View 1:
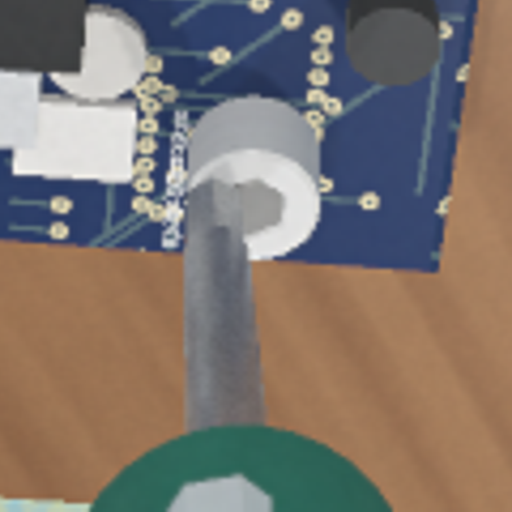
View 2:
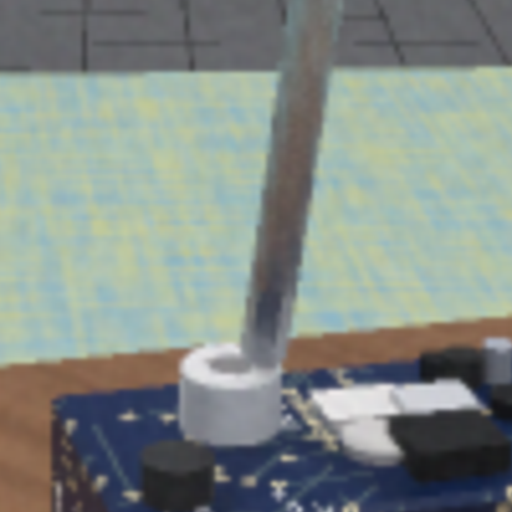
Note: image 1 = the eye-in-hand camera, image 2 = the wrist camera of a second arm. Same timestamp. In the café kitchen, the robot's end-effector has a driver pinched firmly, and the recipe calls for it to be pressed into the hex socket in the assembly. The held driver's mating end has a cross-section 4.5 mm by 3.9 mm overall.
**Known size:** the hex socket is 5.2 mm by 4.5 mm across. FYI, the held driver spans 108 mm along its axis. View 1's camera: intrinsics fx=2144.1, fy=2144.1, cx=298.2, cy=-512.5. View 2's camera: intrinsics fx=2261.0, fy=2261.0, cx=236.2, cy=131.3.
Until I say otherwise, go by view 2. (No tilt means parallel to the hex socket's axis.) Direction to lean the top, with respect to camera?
Away from the camera.

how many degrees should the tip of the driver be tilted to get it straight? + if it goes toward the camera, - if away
+21°

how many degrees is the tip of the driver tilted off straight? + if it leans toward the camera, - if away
-21°

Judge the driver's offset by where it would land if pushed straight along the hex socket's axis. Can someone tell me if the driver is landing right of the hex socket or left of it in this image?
It's landing right of it.

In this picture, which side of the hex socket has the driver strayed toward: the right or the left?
It has strayed toward the right.

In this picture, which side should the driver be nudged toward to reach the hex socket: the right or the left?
It should be nudged toward the left.

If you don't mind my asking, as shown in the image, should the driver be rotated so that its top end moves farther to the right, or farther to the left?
Its top end should move 5° farther to the left.

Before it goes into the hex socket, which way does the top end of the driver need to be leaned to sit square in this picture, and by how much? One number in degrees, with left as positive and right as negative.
5°
